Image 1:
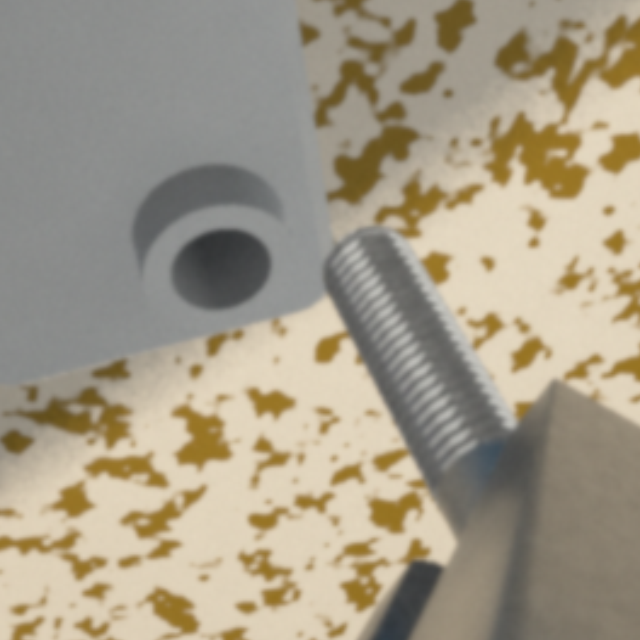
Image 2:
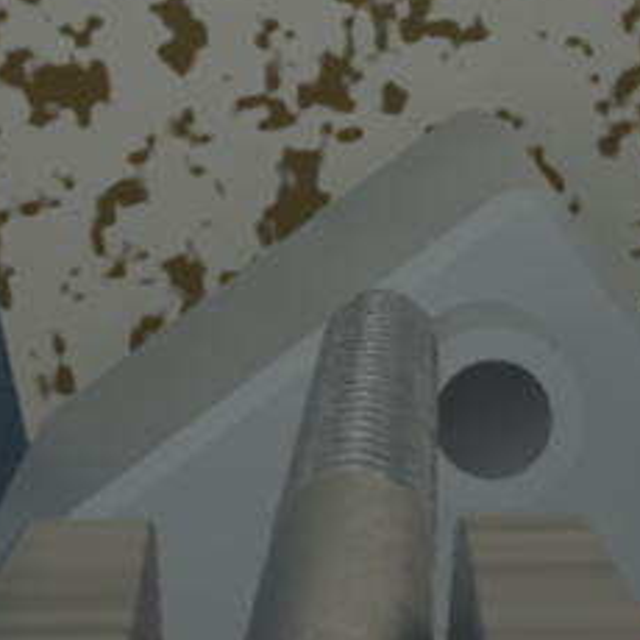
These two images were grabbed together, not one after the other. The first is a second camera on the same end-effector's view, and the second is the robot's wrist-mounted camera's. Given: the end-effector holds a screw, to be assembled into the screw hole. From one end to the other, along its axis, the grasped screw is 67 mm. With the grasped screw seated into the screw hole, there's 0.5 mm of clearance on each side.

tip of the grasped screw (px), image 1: (366, 264)
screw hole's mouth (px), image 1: (221, 270)
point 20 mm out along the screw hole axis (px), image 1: (259, 397)
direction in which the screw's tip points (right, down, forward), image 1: [-0.30, -0.66, 0.69]
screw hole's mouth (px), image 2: (493, 419)
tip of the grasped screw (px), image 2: (380, 345)
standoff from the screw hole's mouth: 8.1 mm
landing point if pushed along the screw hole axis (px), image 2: (376, 312)
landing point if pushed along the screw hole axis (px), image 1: (347, 216)
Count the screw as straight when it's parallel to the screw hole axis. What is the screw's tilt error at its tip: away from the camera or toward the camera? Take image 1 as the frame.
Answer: The tip is off by 4° away from the camera.
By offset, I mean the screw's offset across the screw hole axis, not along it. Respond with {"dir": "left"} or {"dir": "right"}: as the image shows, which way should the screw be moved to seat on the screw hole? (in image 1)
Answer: {"dir": "left"}
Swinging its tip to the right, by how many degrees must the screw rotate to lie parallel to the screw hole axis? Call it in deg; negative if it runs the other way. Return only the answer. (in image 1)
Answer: 4
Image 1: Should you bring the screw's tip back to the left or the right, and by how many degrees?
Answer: The right, 4°
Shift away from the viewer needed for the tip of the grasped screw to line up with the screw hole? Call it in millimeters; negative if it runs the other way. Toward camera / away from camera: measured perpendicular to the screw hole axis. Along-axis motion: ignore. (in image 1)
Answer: 1.1
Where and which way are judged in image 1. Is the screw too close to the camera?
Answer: Yes.
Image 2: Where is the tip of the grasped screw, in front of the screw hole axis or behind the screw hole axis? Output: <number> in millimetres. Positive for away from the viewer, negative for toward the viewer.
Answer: -12.1
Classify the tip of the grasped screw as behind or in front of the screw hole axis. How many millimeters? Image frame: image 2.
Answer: 12.1 mm in front
